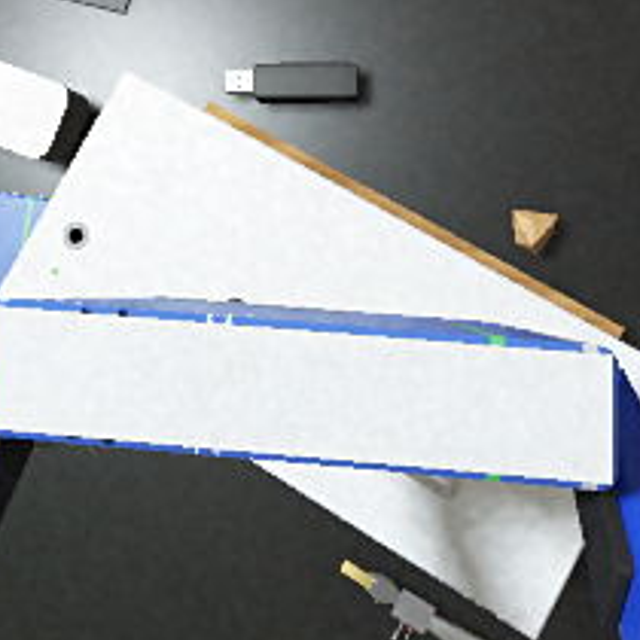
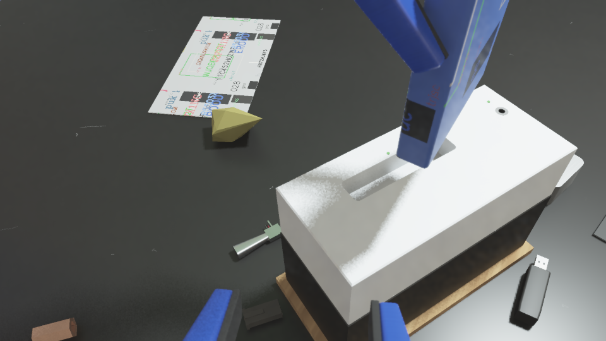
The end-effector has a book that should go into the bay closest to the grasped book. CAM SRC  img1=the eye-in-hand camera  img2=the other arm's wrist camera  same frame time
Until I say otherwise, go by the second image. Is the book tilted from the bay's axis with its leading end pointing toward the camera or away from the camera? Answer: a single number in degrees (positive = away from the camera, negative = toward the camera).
5
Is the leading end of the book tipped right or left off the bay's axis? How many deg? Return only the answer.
Left, 1 degree
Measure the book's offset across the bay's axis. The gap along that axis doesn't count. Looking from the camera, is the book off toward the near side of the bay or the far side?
Near side
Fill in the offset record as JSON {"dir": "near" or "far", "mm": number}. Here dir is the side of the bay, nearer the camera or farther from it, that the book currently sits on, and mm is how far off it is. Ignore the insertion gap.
{"dir": "near", "mm": 5.5}
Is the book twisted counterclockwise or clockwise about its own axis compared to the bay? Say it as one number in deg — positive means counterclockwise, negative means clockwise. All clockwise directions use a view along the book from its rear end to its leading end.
25
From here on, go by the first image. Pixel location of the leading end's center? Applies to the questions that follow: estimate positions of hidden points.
(323, 346)
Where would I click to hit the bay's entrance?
(337, 394)
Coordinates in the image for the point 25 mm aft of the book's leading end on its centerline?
(318, 354)
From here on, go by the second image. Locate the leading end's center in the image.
(442, 112)
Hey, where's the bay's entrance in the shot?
(400, 164)
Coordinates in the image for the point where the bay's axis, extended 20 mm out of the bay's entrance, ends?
(404, 140)
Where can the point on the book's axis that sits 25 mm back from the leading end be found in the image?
(453, 73)
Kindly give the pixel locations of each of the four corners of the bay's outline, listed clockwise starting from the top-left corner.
(339, 183), (438, 131), (458, 147), (356, 202)
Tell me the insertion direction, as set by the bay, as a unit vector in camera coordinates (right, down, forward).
[0.04, 0.67, 0.74]
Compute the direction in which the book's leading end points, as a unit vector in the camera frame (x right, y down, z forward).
[0.05, 0.60, 0.80]
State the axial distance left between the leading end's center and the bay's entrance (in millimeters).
48.0 mm
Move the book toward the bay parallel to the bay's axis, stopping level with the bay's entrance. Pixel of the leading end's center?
(426, 177)
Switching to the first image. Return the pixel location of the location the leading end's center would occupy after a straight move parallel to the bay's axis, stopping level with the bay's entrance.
(346, 329)
